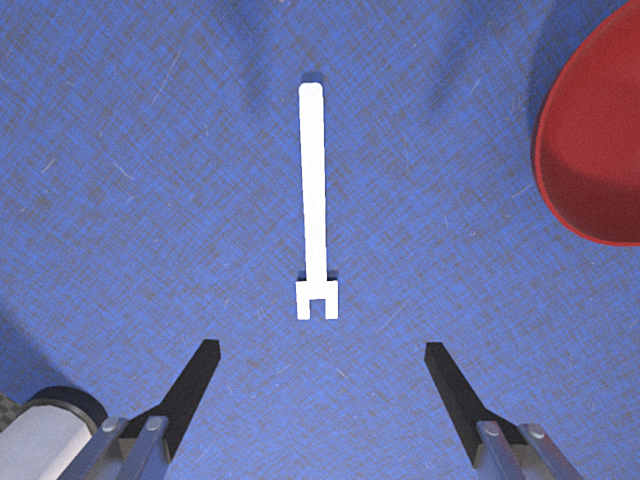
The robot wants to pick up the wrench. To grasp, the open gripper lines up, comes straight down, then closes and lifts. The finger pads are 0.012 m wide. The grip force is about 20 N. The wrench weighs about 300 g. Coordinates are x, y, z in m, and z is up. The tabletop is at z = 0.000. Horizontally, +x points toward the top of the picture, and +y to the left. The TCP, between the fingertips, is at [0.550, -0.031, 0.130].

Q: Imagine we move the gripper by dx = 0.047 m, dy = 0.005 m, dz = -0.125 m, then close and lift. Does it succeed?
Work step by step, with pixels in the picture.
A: Open fingertips: [256, 205] and [377, 206]
Their height above the table: 0.005 m
Way in: clear.
The fingers overlap it by 0.004 m from their tips.
Width at the pads: 0.016 m
Once gripped, the pads press on it head-on.
Weight: about 300 g
Center of mass: [315, 225], 0.017 m horizontally from the middle of where it's gripped
The pads can hold that.
Answer: Yes.

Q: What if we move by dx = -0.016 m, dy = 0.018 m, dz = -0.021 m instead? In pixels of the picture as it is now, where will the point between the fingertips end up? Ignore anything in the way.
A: [291, 348]
